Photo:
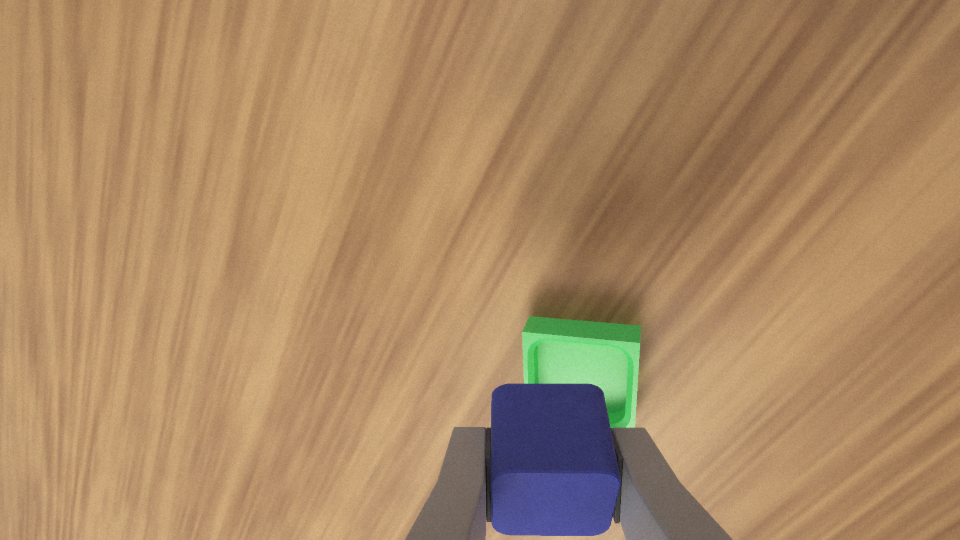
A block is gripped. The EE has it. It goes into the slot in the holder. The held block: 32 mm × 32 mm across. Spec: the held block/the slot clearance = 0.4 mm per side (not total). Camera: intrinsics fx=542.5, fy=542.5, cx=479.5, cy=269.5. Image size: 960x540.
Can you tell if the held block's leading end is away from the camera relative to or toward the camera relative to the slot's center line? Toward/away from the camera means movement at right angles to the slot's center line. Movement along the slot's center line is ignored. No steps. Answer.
toward

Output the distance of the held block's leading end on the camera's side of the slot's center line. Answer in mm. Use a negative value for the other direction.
10

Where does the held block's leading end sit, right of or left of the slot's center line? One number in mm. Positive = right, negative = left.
-8

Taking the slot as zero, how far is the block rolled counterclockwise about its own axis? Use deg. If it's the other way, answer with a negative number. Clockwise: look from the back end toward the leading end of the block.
-4

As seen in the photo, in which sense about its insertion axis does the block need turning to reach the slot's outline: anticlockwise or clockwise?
anticlockwise

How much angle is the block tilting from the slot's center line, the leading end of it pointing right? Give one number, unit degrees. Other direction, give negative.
-17

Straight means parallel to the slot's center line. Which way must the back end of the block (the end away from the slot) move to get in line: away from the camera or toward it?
Toward it

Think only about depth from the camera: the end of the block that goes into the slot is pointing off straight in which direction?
Toward the camera
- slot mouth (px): (578, 386)
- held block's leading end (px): (545, 417)
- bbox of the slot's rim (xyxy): [532, 341, 628, 429]
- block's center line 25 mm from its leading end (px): (552, 497)
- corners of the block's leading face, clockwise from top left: (492, 383), (604, 383), (592, 448), (493, 447)
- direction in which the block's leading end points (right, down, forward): [0.02, -0.62, 0.79]
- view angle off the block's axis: 54 deg
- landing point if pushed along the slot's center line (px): (562, 358)
